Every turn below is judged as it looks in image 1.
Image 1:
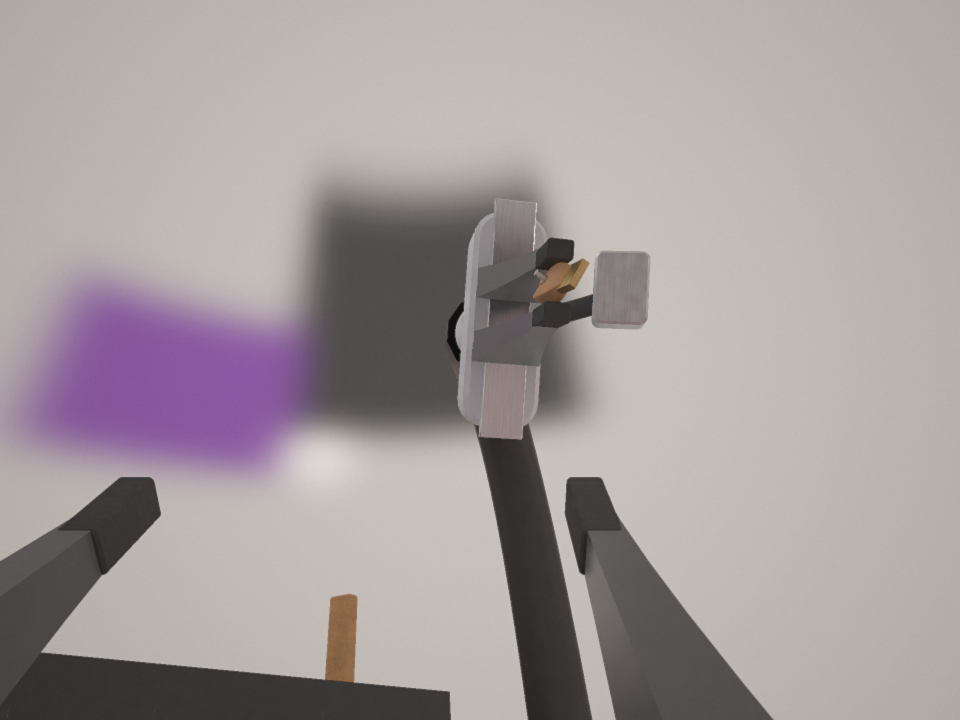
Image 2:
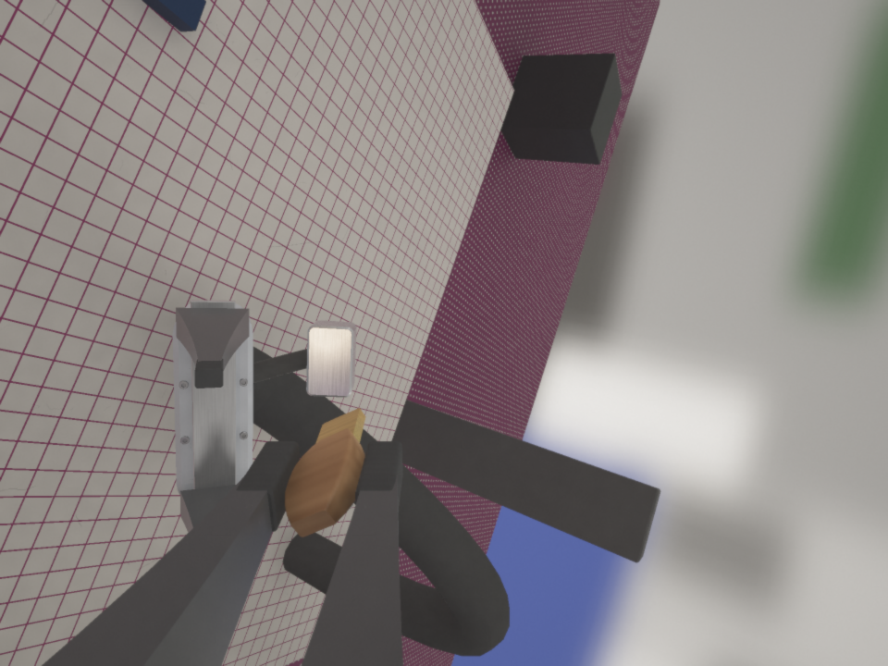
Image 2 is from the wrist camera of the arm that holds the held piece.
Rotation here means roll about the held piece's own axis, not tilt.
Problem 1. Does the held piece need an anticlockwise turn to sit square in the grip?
Yes
